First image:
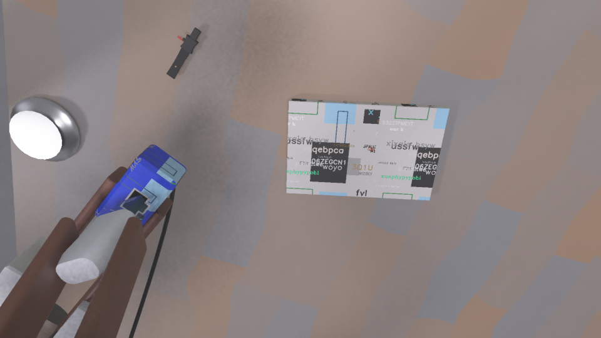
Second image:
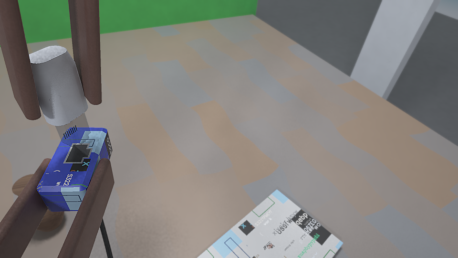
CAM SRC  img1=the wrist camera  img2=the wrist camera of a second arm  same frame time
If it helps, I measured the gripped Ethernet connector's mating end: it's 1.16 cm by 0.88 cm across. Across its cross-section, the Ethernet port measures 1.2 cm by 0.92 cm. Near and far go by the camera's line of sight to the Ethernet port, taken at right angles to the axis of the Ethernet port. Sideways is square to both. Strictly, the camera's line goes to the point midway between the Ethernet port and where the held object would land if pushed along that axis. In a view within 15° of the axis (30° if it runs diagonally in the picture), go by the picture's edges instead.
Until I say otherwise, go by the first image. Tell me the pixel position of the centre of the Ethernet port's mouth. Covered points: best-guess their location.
(134, 202)
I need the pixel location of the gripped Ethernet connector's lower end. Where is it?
(134, 204)
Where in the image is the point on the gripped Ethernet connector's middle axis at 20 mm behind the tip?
(112, 229)
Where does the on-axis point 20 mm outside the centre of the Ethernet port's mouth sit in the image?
(114, 226)
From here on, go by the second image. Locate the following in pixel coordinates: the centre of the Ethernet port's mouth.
(77, 153)
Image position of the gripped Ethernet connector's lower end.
(76, 137)
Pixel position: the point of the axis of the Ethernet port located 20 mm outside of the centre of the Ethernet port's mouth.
(65, 122)
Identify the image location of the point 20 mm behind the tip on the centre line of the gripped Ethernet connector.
(64, 105)
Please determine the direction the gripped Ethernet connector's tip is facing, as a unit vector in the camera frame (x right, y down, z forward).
[-0.09, 0.75, 0.66]
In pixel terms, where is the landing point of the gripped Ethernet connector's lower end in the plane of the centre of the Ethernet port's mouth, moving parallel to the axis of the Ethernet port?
(80, 147)
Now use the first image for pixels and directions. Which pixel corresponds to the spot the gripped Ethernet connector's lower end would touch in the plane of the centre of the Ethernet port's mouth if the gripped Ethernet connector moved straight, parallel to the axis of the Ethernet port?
(140, 197)
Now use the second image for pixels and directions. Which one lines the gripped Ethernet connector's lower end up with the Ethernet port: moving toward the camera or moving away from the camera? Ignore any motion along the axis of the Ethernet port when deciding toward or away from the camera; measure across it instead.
toward
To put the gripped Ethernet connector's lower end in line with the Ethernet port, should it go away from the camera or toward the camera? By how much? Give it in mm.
toward, 3.5 mm
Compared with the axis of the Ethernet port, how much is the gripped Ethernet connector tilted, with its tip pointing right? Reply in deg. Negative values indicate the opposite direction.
0
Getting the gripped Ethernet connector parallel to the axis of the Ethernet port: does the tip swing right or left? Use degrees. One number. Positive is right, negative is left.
0
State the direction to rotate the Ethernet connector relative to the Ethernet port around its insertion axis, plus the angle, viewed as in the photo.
counterclockwise, 30°
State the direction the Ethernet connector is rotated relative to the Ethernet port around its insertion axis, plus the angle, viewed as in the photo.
clockwise, 30°
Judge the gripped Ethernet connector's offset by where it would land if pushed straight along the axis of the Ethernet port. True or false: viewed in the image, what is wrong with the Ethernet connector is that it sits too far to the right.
True
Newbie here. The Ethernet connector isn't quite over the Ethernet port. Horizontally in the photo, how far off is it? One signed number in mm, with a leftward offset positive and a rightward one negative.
-2.2 mm
